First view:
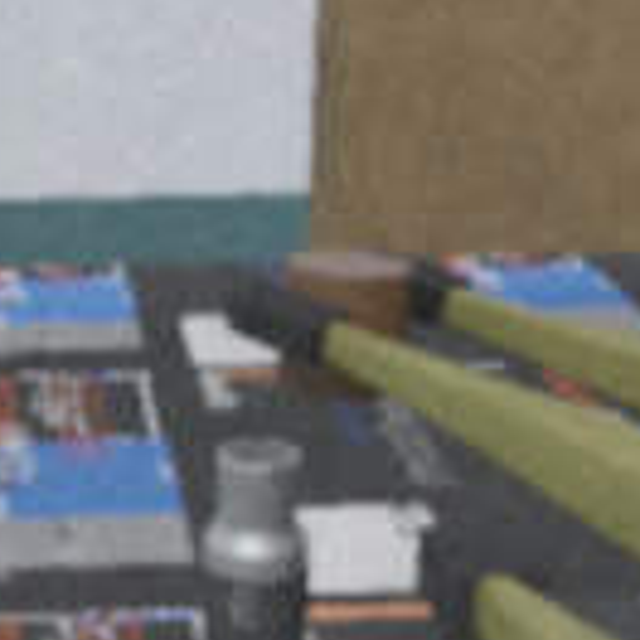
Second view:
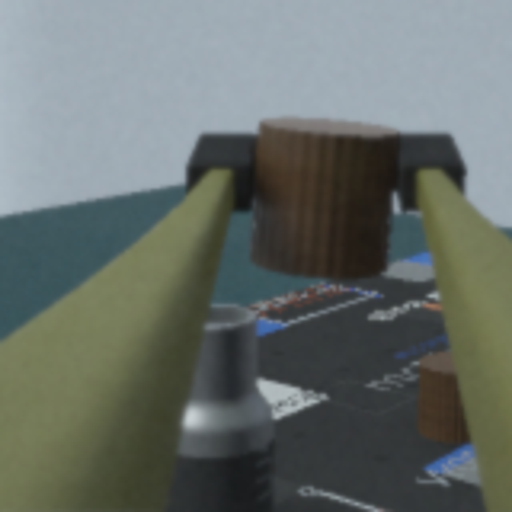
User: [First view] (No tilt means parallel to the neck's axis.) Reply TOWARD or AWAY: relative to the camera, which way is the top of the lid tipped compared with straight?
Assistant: AWAY
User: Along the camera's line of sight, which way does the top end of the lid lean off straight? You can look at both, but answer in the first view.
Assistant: Away from the camera
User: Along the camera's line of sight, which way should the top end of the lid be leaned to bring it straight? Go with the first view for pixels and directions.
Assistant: Toward the camera
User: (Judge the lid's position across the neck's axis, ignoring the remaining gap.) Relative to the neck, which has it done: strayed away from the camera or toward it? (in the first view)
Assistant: away
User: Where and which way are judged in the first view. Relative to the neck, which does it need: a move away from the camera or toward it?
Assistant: toward
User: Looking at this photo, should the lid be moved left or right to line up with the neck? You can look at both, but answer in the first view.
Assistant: It should be moved left.
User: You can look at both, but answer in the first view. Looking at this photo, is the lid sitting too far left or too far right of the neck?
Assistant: It's sitting too far right.
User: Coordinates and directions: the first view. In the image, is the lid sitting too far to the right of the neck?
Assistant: Yes
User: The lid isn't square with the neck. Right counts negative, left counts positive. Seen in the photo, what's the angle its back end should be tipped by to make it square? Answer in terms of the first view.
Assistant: 3°
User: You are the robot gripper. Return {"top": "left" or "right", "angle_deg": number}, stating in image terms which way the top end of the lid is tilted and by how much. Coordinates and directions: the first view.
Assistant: {"top": "right", "angle_deg": 3}
